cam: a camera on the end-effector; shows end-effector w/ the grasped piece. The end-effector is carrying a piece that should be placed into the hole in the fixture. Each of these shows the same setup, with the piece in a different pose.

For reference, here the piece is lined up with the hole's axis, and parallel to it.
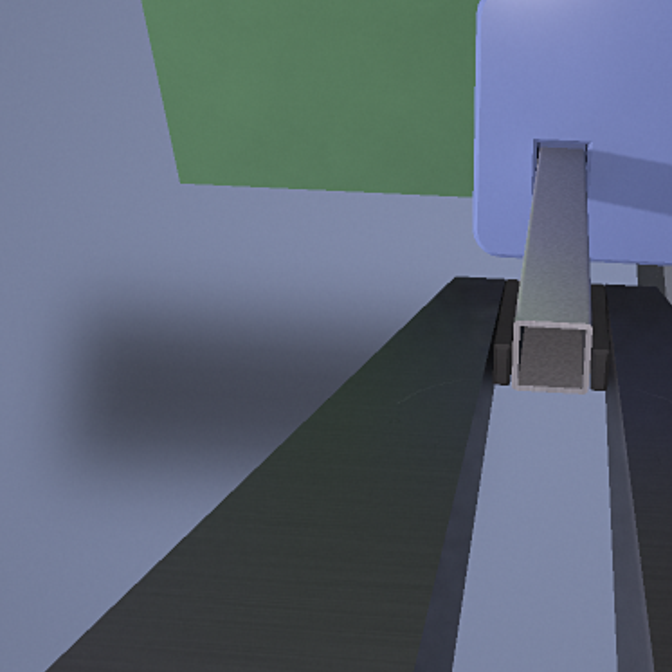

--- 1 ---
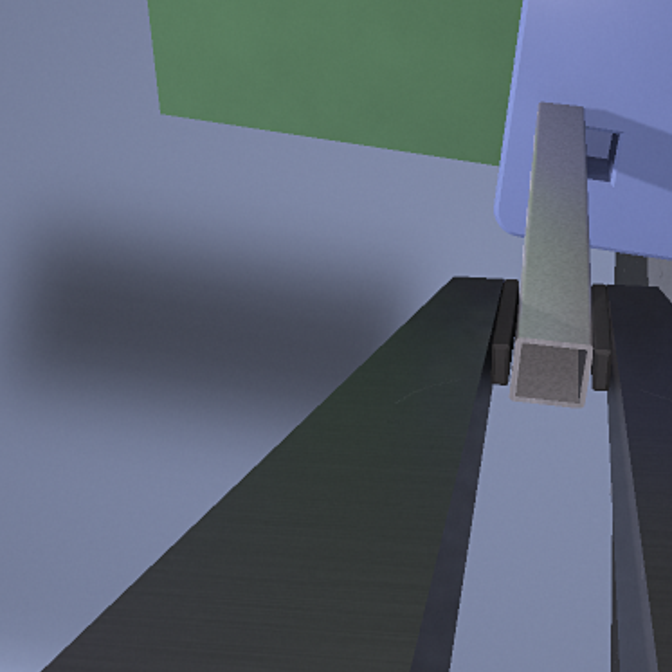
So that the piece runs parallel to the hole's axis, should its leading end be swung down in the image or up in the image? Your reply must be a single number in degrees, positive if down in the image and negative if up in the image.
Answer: 6
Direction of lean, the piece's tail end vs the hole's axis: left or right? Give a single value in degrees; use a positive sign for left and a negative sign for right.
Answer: 0
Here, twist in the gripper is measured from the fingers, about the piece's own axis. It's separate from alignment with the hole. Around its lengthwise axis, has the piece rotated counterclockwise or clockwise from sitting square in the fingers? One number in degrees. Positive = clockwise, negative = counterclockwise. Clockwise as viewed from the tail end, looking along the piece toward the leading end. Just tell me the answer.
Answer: 4
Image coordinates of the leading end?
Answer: (558, 126)
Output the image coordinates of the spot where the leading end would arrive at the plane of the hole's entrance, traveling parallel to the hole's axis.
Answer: (559, 123)
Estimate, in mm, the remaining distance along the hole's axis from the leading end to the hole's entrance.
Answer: 2.6 mm

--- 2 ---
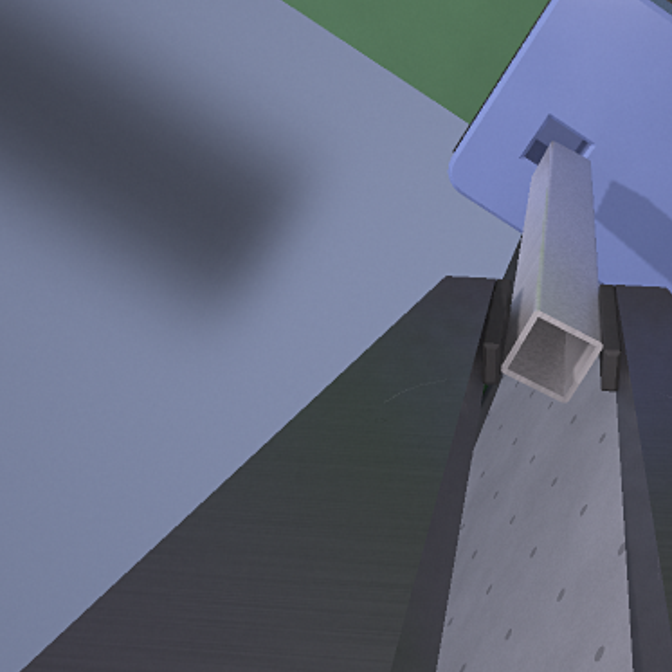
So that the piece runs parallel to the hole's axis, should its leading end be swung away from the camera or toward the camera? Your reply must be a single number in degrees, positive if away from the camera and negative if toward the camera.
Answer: -3
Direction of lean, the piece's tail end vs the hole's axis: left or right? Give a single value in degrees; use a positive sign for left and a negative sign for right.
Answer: -2
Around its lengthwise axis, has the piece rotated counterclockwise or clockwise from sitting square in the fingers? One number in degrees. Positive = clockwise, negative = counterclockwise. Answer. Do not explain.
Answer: 26
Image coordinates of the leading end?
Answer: (561, 170)
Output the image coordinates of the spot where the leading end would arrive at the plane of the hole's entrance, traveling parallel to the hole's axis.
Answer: (564, 157)
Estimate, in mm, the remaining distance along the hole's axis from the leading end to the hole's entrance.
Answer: 10.1 mm

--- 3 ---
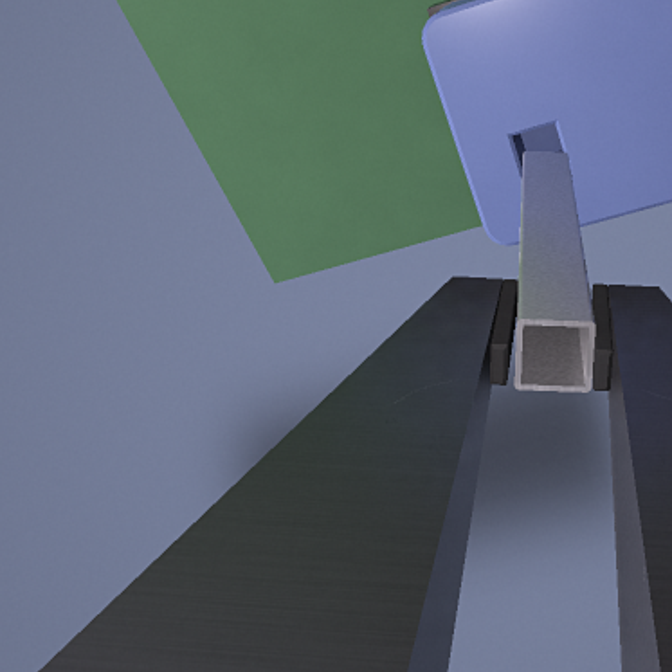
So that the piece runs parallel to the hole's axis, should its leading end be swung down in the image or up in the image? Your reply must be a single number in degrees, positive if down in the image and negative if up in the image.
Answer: -1
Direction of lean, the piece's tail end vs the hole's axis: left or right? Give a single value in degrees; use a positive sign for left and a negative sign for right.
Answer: -2
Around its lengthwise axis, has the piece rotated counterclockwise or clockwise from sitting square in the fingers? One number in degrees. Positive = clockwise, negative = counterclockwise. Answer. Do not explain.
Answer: 0
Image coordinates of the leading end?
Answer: (544, 173)
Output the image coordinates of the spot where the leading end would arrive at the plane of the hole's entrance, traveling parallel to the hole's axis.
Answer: (547, 147)
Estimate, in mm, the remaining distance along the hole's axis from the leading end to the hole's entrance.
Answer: Unclear when looking along the axis: roughly 8 to 33 mm. A look from the side would settle it.

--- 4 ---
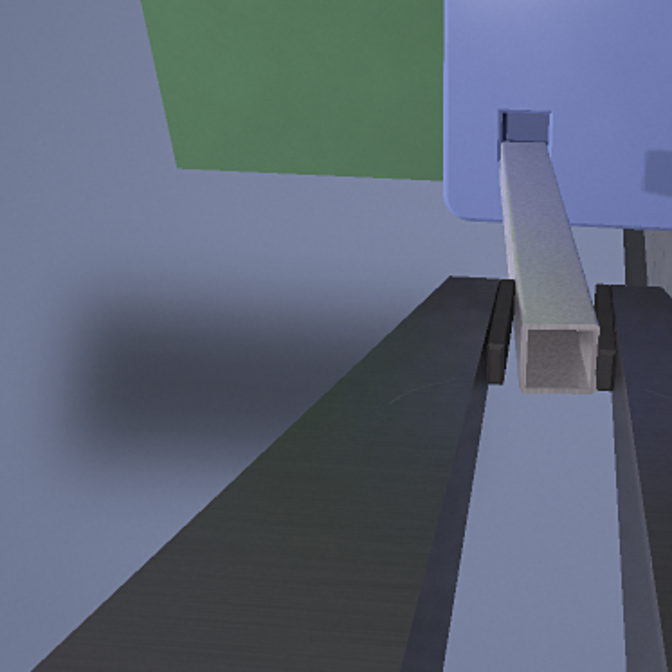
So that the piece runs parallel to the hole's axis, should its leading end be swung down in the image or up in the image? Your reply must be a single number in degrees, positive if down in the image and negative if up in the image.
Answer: 0
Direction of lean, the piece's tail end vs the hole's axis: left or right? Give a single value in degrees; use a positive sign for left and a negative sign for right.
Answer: -6
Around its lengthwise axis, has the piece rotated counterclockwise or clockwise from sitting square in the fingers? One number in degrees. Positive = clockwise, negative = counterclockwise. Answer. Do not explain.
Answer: 0
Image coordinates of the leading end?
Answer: (523, 164)
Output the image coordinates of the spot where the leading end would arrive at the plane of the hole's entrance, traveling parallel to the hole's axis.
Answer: (527, 145)
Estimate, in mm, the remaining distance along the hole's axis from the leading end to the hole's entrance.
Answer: Unclear when looking along the axis: roughly 1 to 25 mm. A look from the side would settle it.

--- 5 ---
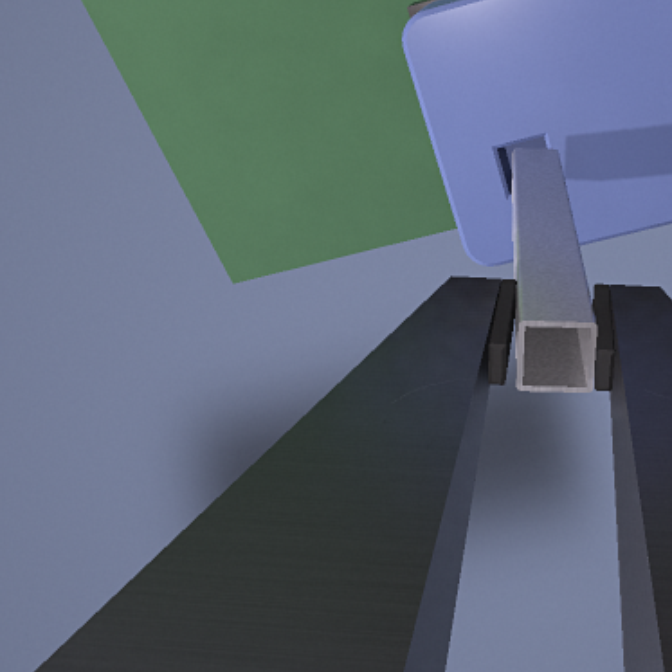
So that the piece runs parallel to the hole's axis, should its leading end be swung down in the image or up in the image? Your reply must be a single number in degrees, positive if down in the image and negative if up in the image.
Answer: 0
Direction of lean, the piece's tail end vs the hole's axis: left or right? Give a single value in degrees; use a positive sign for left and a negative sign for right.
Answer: -2
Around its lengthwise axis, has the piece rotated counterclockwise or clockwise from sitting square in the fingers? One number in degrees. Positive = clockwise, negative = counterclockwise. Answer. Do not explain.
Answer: 0
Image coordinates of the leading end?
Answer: (535, 170)
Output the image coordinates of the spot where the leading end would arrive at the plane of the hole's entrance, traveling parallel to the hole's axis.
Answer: (535, 163)
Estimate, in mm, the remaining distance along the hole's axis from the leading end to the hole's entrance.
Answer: Unclear when looking along the axis: roughly 0 to 13 mm. A look from the side would settle it.

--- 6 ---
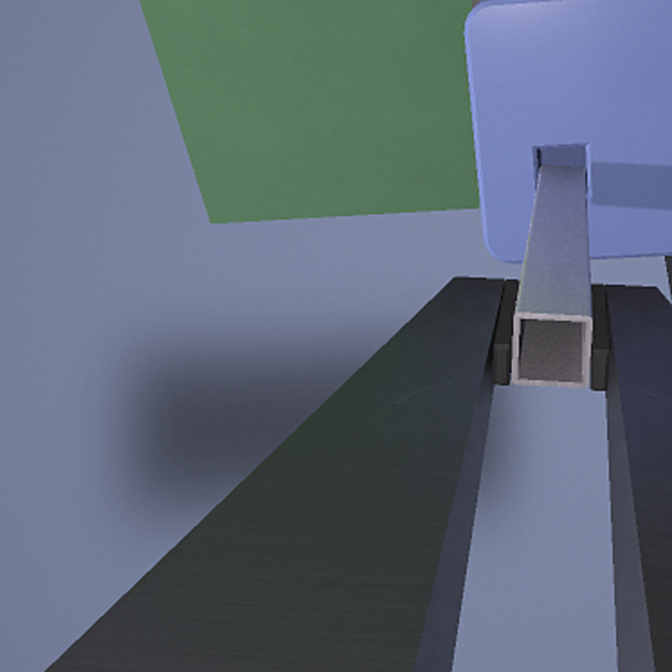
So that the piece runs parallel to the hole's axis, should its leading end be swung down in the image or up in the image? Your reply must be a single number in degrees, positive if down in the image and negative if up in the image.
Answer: -3
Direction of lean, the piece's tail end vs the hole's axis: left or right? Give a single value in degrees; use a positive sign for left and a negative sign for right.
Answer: 0
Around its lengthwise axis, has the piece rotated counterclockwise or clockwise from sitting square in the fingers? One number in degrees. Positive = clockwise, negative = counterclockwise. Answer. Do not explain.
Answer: 0
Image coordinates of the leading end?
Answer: (561, 188)
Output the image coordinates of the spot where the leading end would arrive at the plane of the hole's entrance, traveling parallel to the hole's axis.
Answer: (562, 180)
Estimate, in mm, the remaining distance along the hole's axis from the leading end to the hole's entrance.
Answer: Unclear when looking along the axis: roughly 0 to 13 mm. A look from the side would settle it.

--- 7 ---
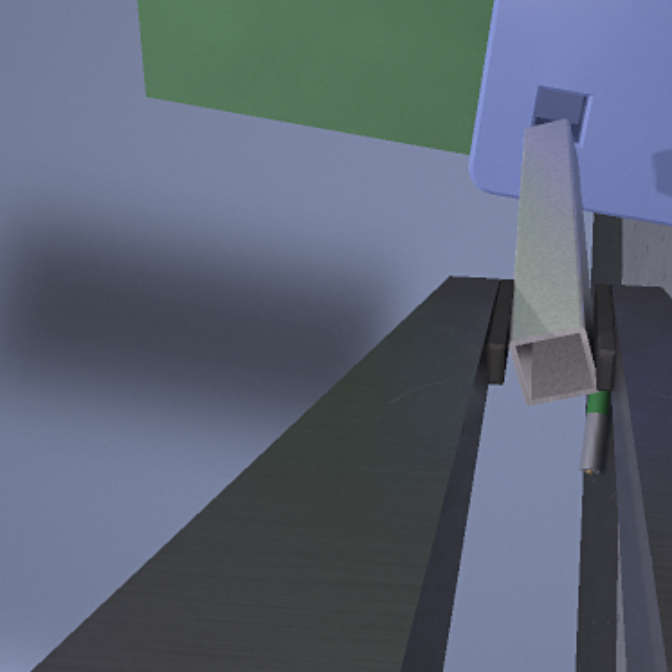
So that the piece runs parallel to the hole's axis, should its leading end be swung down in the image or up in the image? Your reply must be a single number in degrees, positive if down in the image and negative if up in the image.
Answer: 3
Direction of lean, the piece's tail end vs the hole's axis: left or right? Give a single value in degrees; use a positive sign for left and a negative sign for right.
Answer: -1
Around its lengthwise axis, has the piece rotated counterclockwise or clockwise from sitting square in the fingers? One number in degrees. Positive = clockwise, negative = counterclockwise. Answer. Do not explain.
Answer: -16
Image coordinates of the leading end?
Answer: (551, 145)
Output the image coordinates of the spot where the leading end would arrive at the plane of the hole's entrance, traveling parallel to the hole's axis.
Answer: (552, 126)
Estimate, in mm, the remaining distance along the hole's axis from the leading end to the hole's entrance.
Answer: Unclear when looking along the axis: roughly 0 to 24 mm. A look from the side would settle it.
